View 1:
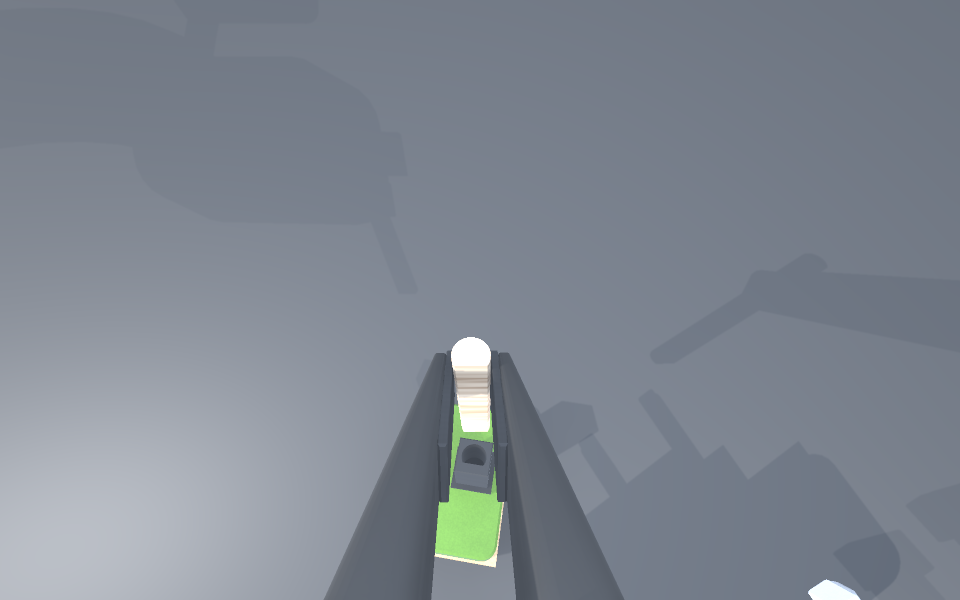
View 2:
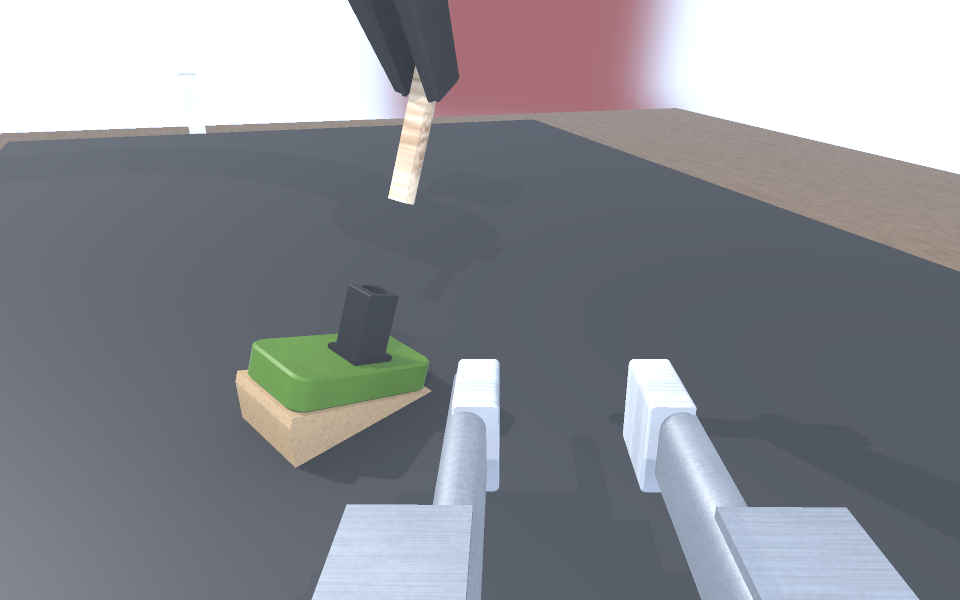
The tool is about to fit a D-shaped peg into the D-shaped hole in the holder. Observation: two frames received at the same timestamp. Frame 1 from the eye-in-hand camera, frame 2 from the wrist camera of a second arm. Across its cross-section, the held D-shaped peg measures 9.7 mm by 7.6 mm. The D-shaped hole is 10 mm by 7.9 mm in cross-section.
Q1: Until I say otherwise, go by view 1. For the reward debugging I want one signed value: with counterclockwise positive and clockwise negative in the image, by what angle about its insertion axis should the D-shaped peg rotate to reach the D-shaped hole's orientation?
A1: -10°
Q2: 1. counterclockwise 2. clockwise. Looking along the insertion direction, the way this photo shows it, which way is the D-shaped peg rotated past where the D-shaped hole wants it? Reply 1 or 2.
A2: 1
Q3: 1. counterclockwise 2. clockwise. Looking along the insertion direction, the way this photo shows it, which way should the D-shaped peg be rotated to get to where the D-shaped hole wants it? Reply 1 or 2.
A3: 2
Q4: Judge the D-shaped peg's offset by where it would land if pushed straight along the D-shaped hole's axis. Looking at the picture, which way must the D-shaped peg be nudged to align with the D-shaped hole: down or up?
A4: Down
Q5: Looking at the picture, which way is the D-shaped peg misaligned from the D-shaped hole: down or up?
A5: Up
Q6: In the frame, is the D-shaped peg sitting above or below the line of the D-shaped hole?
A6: Above
